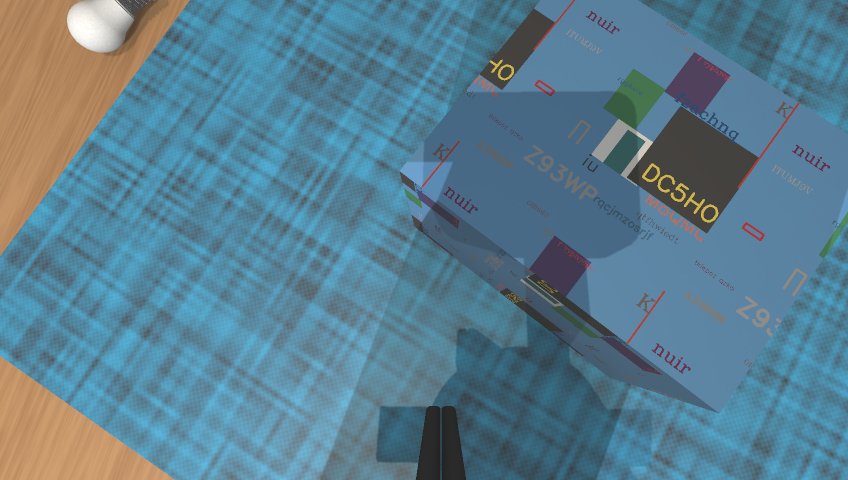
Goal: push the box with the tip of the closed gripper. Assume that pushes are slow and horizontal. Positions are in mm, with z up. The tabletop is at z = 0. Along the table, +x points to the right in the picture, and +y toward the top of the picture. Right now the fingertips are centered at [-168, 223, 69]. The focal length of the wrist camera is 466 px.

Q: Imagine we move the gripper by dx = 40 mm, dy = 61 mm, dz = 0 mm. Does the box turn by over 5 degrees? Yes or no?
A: Yes

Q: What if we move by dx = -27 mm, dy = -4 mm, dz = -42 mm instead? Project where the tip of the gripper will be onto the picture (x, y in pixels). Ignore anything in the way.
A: [366, 409]
